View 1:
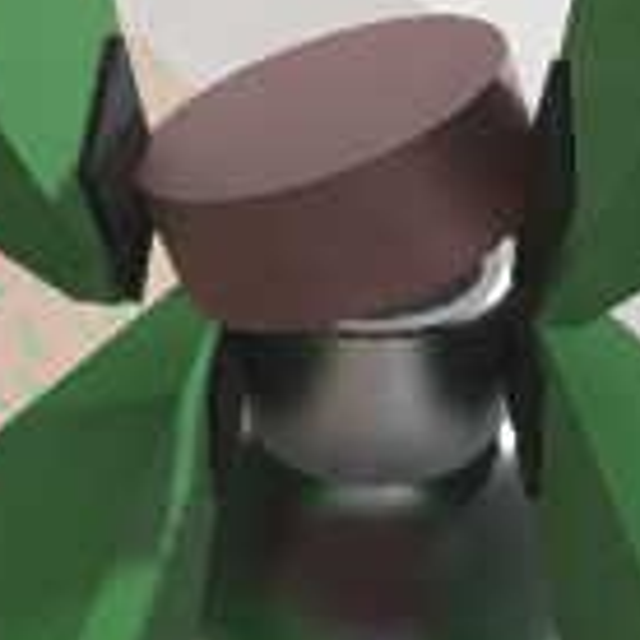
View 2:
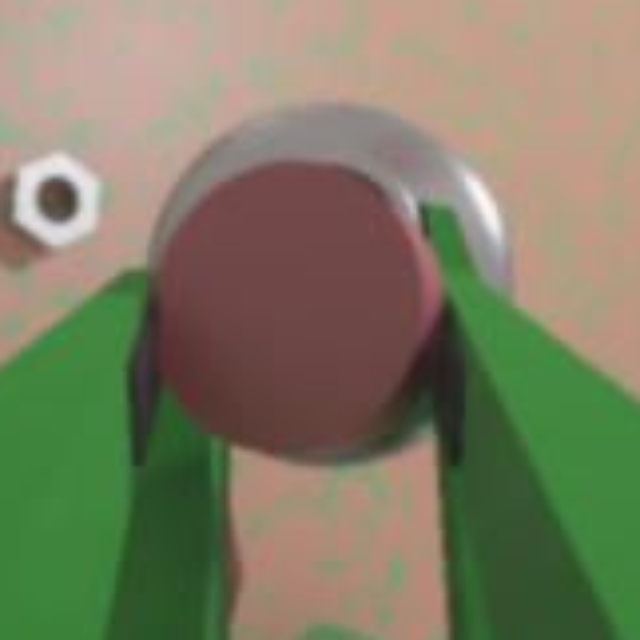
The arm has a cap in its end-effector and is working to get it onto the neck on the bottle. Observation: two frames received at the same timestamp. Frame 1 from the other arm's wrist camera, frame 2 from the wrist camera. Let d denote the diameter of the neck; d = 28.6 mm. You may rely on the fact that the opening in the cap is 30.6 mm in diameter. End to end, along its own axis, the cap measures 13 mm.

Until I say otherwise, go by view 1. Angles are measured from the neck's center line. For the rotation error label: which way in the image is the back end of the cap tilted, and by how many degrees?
Left, 18°
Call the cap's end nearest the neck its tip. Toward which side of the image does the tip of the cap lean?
Right
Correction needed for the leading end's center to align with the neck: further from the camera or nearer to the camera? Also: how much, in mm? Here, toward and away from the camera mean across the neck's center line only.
Further, 13 mm
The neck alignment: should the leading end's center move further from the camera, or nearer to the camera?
Further
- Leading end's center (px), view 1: (361, 216)
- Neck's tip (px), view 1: (375, 257)
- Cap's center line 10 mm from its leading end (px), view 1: (326, 122)
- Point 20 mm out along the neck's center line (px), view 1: (375, 84)
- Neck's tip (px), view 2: (323, 239)
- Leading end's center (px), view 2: (315, 315)
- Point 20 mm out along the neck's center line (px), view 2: (320, 204)
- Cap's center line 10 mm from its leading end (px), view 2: (287, 303)
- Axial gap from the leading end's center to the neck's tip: 12 mm
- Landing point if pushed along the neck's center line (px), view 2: (317, 327)
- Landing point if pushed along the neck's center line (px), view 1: (362, 325)
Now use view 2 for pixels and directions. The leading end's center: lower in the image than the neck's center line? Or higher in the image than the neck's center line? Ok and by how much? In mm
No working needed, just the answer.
Lower, 13 mm
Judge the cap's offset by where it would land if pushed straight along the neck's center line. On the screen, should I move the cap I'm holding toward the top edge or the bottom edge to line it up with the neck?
top
